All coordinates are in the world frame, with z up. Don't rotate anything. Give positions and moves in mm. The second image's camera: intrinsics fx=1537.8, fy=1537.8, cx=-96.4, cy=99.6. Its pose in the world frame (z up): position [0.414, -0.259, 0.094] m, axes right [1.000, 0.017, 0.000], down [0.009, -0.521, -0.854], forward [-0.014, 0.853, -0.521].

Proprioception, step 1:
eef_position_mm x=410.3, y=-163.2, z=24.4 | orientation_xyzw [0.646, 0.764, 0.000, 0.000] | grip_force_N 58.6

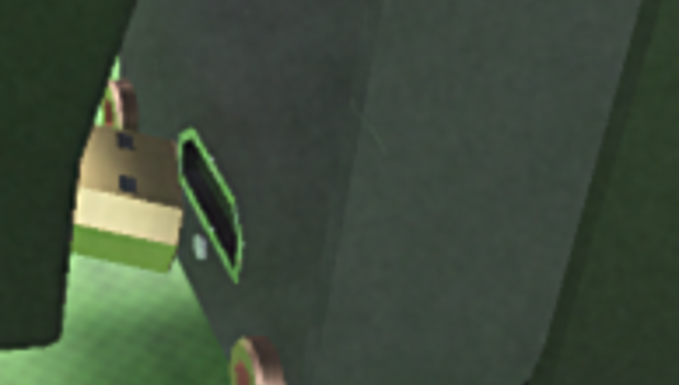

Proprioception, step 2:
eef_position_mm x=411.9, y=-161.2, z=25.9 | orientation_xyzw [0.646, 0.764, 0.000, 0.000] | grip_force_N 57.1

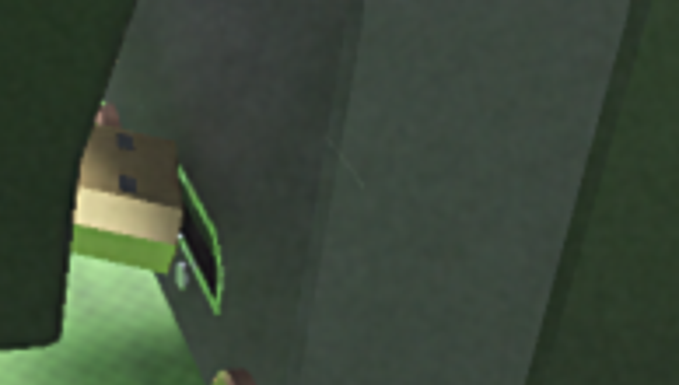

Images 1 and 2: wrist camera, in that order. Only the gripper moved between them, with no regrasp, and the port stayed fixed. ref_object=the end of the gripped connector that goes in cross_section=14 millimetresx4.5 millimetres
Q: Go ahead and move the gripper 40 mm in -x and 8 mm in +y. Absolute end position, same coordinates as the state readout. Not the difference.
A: x=371.9, y=-153.2, z=25.9
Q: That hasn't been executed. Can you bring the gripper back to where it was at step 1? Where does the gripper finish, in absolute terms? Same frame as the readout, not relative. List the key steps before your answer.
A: Now at x=411.9, y=-161.2, z=25.9
Move by x=-1.6, y=-2.0, z=-1.5
x: 411.9 - 1.6 = 410.3
y: -161.2 - 2.0 = -163.2
z: 25.9 - 1.5 = 24.4
=> x=410.3, y=-163.2, z=24.4
